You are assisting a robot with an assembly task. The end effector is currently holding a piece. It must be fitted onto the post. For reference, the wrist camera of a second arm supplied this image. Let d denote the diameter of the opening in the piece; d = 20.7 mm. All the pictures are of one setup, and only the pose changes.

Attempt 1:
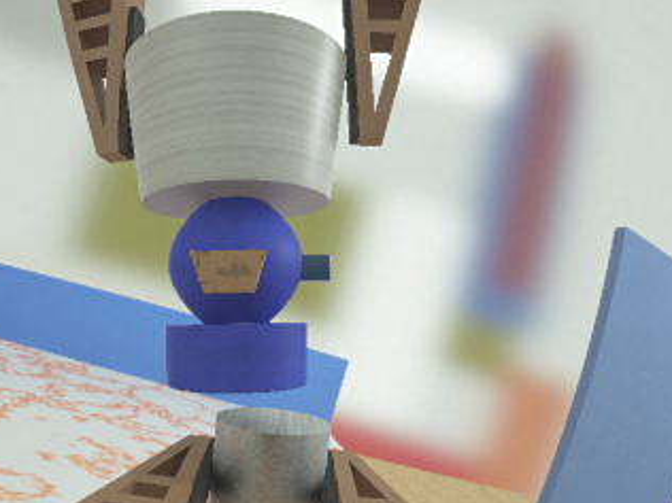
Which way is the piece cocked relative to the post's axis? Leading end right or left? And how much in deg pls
right, 6°
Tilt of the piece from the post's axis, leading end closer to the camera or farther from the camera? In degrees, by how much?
closer, 1°

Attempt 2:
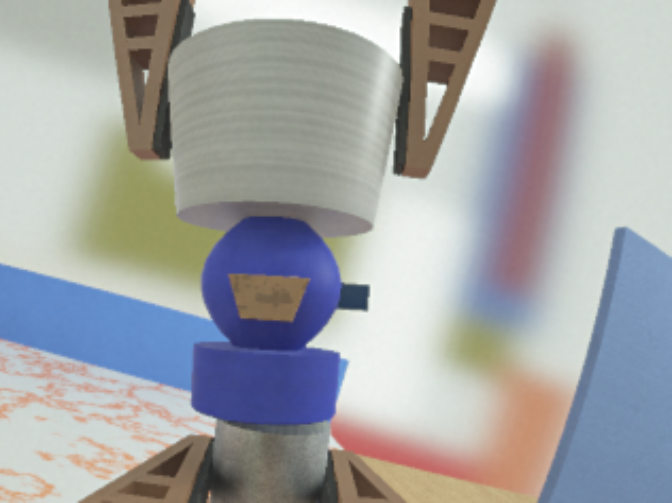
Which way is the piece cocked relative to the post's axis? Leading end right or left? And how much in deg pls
right, 2°
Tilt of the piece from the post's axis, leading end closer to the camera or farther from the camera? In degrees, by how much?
0°

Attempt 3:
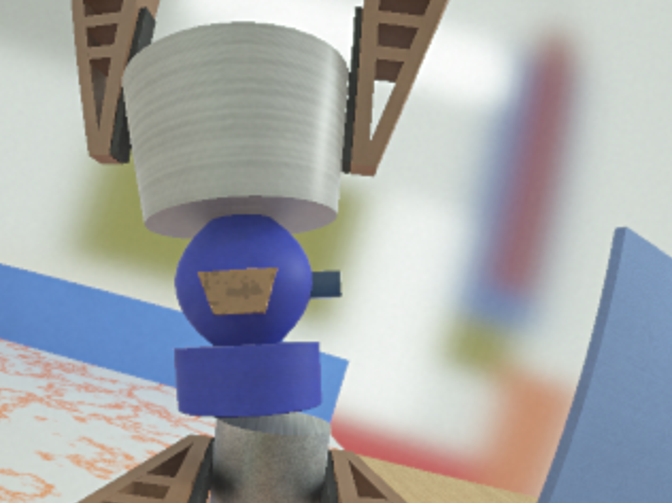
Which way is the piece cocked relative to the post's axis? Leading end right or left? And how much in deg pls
right, 9°
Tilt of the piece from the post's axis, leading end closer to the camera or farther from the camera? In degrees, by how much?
closer, 3°

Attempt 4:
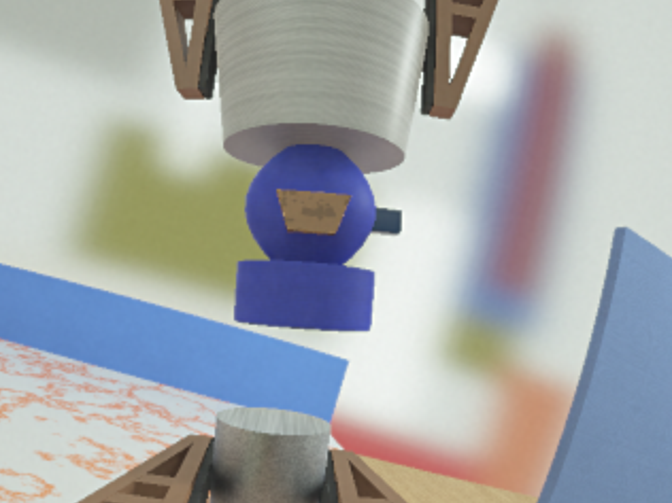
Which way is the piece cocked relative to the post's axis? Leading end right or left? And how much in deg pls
right, 2°
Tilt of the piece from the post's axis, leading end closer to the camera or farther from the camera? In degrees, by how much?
farther, 1°

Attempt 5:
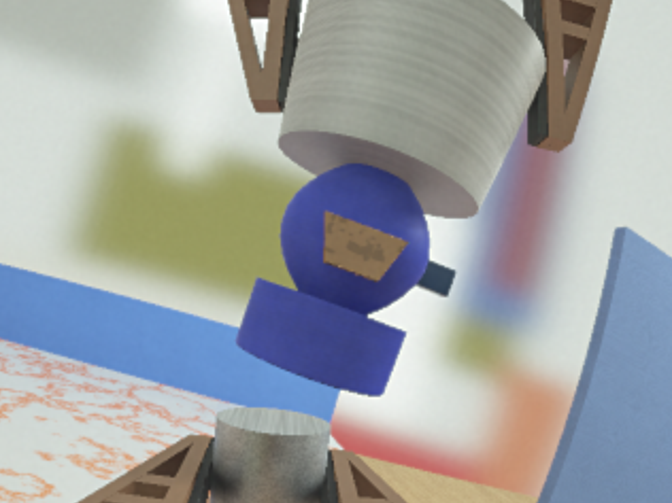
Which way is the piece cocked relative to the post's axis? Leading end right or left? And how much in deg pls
left, 13°
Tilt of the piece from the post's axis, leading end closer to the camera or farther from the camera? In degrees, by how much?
farther, 2°

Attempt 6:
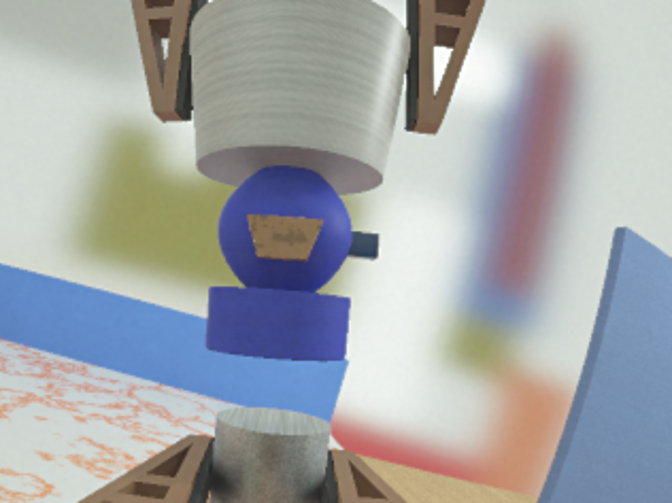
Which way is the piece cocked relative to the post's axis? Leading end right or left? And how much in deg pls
right, 1°
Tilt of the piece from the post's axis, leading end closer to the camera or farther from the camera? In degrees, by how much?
0°

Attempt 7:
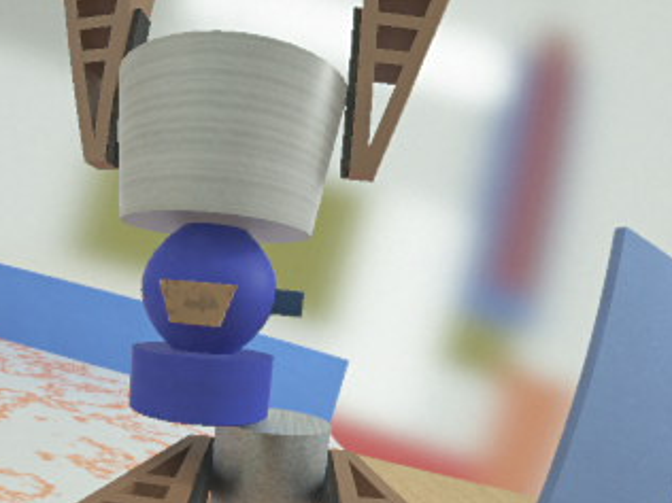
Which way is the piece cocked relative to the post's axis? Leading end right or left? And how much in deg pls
0°
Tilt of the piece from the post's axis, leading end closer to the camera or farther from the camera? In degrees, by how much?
0°

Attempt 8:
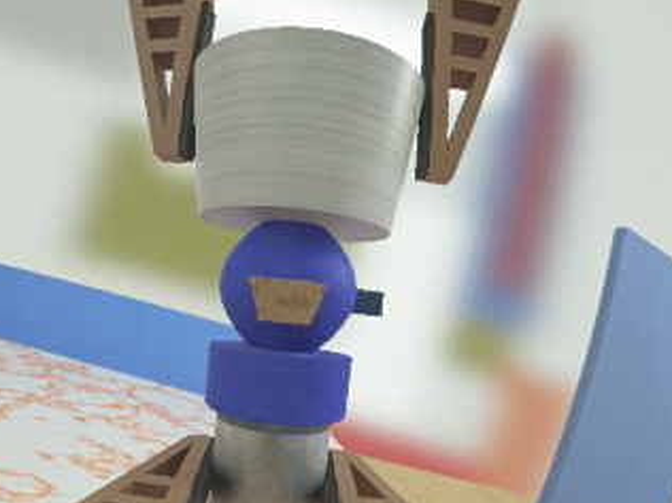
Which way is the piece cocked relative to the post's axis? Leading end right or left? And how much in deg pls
0°
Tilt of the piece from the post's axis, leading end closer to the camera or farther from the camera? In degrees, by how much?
0°
